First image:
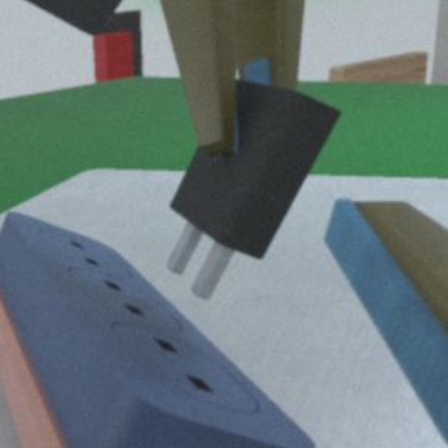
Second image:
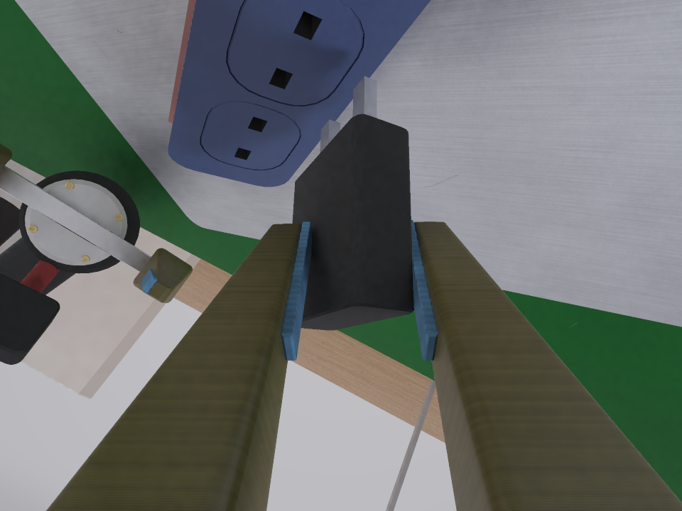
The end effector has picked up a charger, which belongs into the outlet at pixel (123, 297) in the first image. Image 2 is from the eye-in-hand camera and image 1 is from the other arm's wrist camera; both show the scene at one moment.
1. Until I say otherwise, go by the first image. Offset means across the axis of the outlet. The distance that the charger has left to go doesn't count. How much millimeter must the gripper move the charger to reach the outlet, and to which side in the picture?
16.0 mm to the left
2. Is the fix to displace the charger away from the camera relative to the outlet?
No
